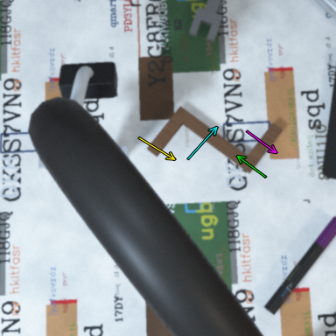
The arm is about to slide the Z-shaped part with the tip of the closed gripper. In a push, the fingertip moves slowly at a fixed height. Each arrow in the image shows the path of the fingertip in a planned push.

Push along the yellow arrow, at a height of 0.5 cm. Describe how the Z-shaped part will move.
It slides, and turns counterclockwise by about 15° (seen from above).
